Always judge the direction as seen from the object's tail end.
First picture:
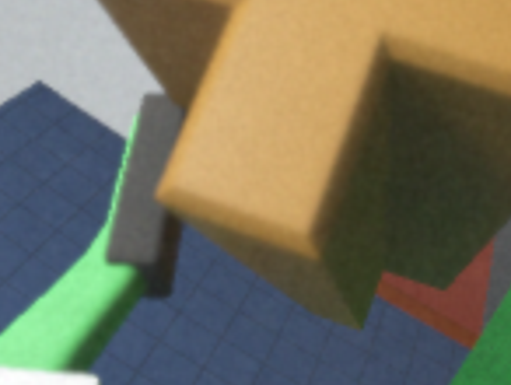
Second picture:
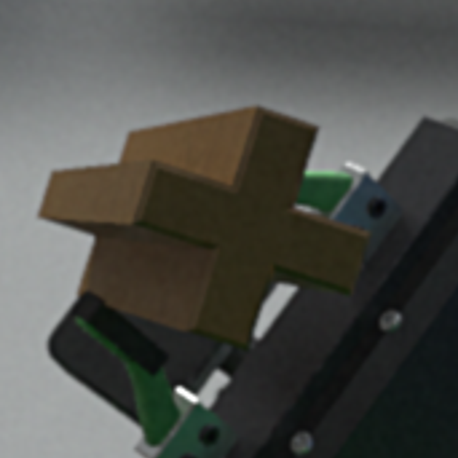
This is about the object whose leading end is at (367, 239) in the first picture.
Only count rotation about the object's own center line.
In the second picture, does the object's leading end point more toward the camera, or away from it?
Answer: toward

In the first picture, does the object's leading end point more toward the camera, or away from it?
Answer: away

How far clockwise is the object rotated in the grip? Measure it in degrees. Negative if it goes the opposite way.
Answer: +19.5
